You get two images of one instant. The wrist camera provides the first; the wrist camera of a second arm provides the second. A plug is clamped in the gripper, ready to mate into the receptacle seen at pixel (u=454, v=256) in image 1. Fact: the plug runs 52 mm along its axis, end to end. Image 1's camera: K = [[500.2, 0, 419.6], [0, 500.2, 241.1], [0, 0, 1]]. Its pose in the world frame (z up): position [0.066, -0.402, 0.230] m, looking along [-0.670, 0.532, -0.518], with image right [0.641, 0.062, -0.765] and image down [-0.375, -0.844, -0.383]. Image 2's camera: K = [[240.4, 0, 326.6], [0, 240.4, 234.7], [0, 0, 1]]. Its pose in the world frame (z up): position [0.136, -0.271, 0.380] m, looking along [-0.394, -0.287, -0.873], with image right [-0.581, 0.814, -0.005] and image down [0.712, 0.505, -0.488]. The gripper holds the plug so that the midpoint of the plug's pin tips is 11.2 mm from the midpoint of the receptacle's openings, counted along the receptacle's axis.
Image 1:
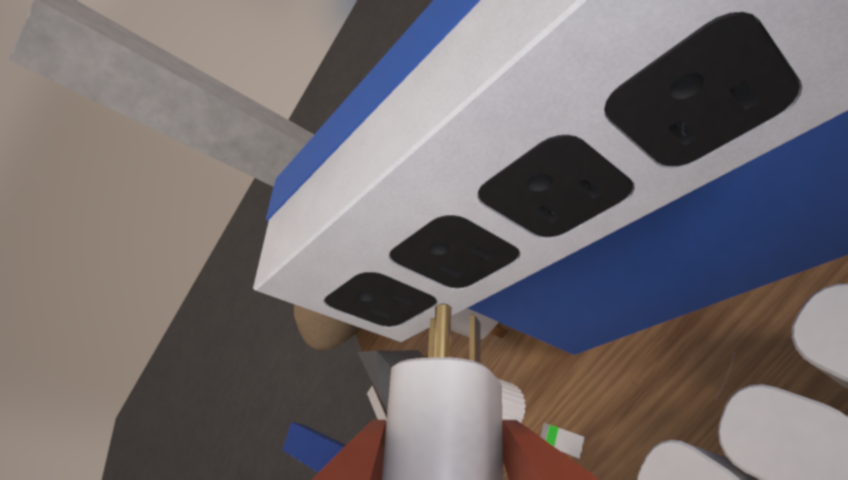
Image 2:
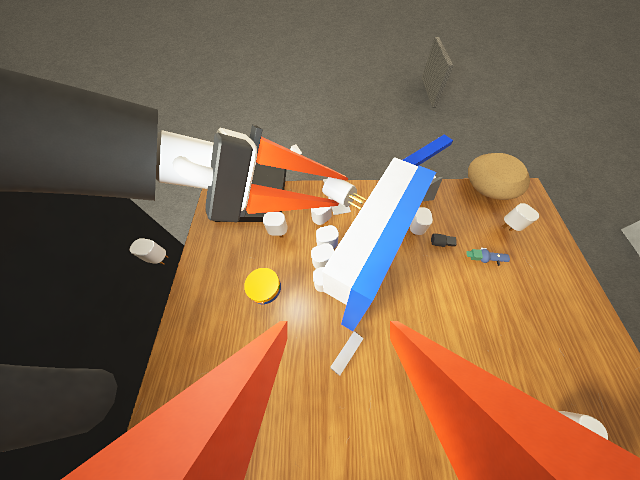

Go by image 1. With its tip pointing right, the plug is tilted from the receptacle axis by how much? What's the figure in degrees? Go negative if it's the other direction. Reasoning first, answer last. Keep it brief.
Tip at x=449, y=313
30 mm back along its center line: x=446, y=417
If it were straight, that would be at x=453, y=414
The difference has a component of 7.0 px left
At about 3.75 px/mm, that's 7.0 / 3.75 = 1.9 mm
Its tail end leans asin(1.9 / 30) = 4° that way, so its tip points right
Final answer: +4
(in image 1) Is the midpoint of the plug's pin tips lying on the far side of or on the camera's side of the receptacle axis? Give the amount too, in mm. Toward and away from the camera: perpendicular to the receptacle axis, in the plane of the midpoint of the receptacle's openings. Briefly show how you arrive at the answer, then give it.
Image 1: tip at x=449, y=313, receptacle at x=454, y=256
Image 2: tip at x=362, y=203, receptacle at x=368, y=210
Let g be the gap along the axis, d the offset away from image 1's camera, and s the offset to the right in image 1
s ≈ -1.9 mm
In image 1 it looks 17.1 mm out along the axis: 0.83 g + 0.56 d = 17.1
In image 2 it looks 9.1 mm out along the axis: 0.99 g - 0.15 d - 0.03 s = 9.1
Solving: g = 11.2 mm, d = 13.9 mm
Final answer: Far side, 13.9 mm
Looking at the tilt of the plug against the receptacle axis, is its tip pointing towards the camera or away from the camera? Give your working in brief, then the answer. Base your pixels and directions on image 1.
If it were straight, the plug would be seen about 62° from end-on
It's seen about 68° from end-on
Its tail end leans 68 - 62 = 6° away from the camera, so its tip points towards the camera
Final answer: Towards
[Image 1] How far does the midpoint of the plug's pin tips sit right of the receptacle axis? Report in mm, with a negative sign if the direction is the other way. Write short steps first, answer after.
Tip at x=449, y=313, receptacle at x=454, y=256
Gap along the axis ≈ 11.2 mm
Pushed straight in, it lands at x=448, y=281
Its miss has a component of 6.4 px left
Scale that way ≈ 3.32 px/mm
Offset = 6.4 / 3.32 = 1.9 mm
Final answer: -1.9
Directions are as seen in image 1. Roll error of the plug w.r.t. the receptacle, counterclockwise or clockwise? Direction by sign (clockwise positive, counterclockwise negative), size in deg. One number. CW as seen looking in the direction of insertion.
+29
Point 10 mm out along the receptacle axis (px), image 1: x=455, y=285
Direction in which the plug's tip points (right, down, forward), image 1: [0.06, -0.87, 0.49]
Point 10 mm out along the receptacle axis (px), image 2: x=360, y=206
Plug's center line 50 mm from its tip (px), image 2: x=330, y=185
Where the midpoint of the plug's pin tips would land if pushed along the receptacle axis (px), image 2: x=371, y=207
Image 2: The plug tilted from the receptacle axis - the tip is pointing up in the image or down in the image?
Down
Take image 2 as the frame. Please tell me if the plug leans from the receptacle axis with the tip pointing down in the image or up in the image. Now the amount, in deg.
Down, 5°
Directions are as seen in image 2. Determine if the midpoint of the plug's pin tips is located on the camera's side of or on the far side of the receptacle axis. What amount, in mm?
Far side, 13.4 mm
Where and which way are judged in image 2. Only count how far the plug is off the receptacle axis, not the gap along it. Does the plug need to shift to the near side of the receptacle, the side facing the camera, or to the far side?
near
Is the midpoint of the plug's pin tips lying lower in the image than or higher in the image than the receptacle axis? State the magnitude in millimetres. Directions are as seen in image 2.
Higher, 4.3 mm
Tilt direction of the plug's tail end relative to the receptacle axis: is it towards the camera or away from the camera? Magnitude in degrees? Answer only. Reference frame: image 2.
Away, 5°
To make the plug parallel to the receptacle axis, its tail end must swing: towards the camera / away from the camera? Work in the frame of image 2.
Towards
